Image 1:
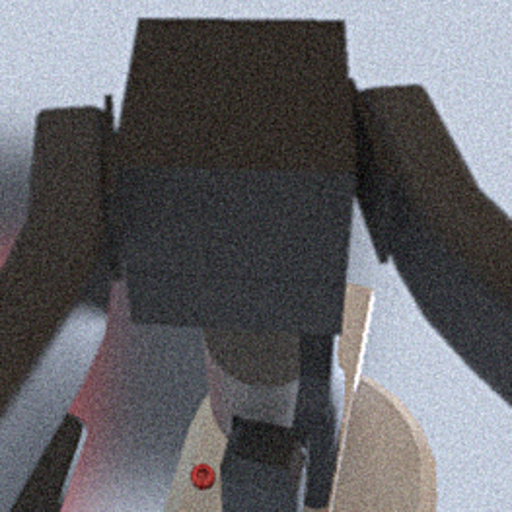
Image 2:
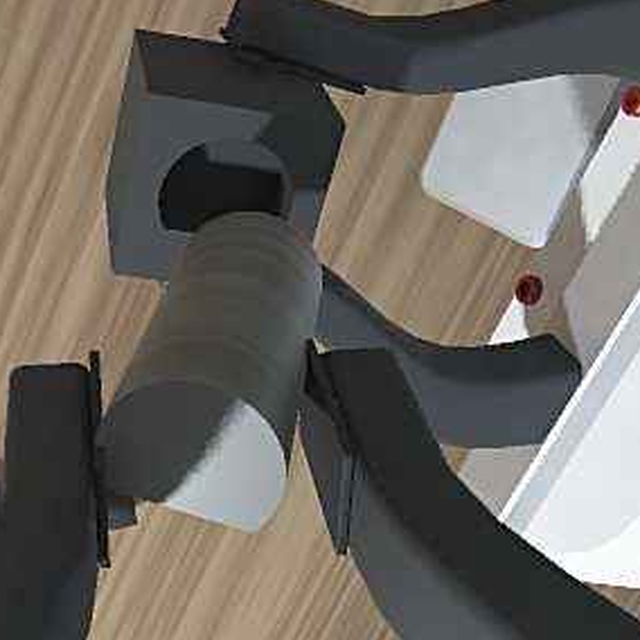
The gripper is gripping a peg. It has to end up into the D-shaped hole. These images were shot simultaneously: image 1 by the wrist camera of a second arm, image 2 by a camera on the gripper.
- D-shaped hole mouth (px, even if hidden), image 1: [239, 246]
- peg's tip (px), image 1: [263, 324]
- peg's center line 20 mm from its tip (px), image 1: [261, 372]
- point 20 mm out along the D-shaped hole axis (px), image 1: [241, 349]
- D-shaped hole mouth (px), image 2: [225, 201]
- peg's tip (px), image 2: [250, 278]
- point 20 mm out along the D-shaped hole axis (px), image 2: [252, 290]
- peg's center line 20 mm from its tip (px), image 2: [219, 371]
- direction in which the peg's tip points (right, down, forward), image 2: [0.24, -0.40, 0.88]
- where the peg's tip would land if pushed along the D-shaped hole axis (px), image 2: [234, 226]
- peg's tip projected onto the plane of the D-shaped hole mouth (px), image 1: [264, 259]

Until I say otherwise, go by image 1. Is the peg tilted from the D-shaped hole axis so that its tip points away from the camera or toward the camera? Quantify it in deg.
toward, 17°

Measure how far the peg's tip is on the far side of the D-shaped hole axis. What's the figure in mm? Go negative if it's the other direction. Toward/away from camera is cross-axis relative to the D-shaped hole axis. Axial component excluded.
-1.7

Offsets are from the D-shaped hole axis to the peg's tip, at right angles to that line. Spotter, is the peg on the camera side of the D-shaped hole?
Yes

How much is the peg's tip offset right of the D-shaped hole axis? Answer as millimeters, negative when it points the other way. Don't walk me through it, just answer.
+2.8

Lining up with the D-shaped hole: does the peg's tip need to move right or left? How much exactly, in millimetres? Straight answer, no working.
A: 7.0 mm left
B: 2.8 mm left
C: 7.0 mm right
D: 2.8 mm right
B
